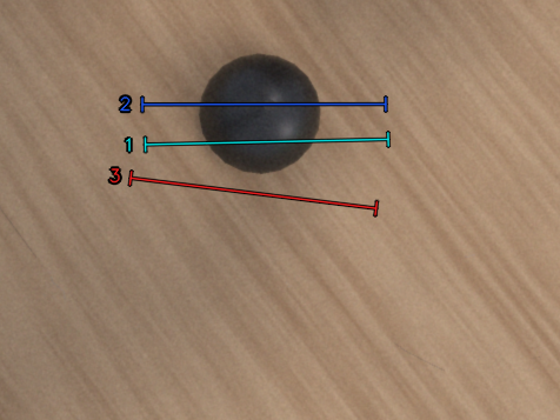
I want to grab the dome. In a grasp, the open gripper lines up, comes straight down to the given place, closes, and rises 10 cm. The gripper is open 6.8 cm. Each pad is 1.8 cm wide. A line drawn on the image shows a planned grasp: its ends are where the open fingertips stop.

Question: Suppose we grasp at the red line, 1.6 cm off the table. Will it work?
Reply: No.
